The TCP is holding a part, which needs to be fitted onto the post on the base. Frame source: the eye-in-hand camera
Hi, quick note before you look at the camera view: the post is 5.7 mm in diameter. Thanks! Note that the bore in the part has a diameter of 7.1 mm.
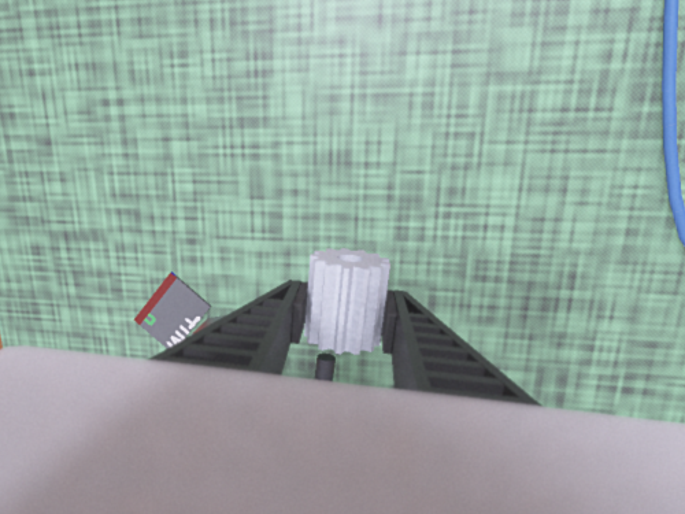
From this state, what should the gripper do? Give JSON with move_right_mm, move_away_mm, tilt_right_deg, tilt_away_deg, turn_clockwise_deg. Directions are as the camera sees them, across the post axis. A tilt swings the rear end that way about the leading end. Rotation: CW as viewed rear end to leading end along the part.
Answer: {"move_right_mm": -3.8, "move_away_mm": 4.4, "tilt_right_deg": 2, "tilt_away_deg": 1, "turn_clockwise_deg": 0}
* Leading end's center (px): (342, 338)
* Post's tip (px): (326, 357)
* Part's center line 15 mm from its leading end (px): (347, 288)
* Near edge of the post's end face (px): (325, 361)
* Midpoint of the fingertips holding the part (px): (345, 303)
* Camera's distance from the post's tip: 16.0 cm
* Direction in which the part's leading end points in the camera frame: [-0.06, 0.94, 0.33]
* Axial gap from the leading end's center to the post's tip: 9 mm
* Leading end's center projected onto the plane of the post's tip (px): (338, 365)
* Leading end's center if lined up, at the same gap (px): (329, 330)
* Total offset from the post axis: 6 mm
